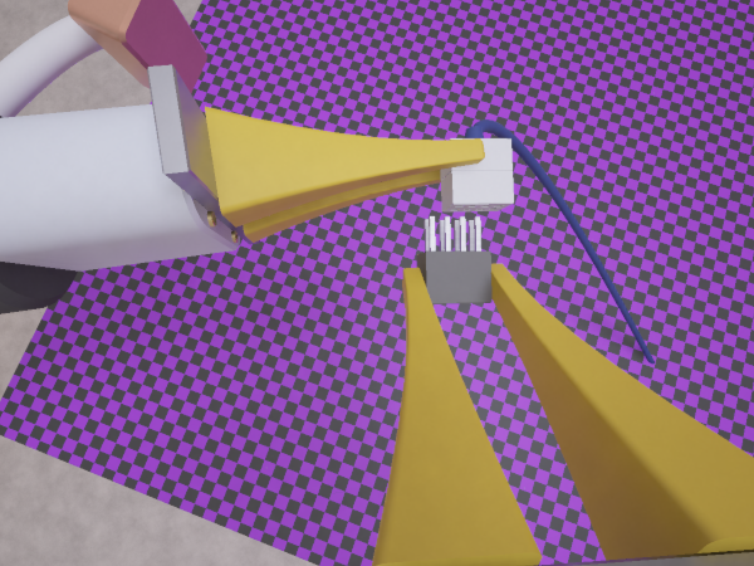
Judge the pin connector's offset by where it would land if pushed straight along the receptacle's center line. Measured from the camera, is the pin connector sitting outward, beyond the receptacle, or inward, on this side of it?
Inward
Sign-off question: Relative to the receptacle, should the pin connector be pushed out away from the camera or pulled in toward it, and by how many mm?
Out away from the camera, 22.6 mm
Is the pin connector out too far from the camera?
No
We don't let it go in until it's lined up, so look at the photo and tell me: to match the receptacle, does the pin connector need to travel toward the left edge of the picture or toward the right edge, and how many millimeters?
Toward the right edge, 8.7 mm
